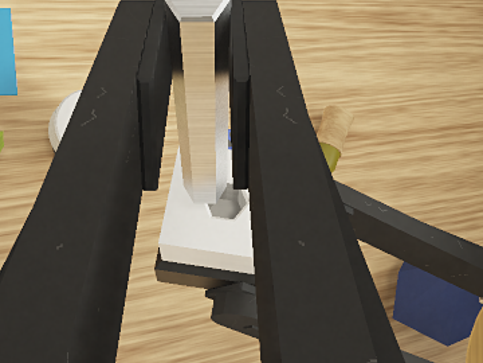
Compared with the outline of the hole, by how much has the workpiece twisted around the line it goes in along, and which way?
Anticlockwise, 9°.
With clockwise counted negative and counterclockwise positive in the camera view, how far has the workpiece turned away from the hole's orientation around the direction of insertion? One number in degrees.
+9°
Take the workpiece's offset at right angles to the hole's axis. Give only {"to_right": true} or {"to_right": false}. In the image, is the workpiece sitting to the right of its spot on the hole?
{"to_right": false}
